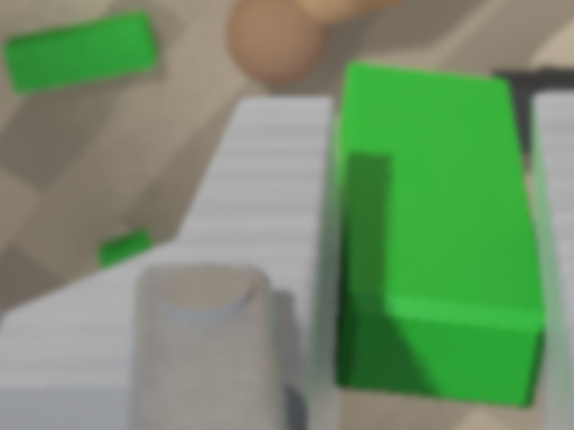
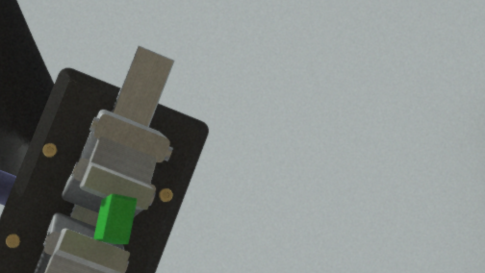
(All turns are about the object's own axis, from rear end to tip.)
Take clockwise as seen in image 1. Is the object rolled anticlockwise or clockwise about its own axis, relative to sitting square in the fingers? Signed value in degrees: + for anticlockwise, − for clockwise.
-9
